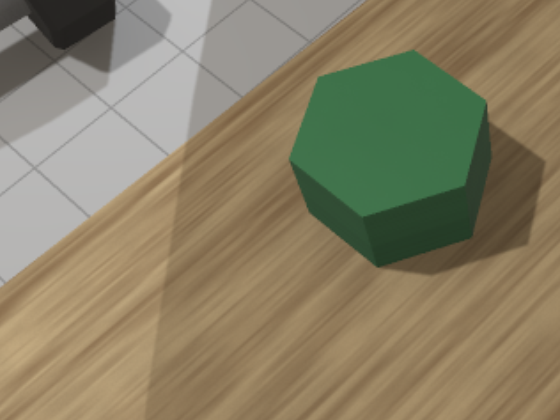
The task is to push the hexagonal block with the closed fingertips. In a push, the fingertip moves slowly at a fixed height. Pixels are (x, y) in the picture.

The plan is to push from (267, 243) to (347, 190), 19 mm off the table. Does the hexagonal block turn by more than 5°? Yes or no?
No
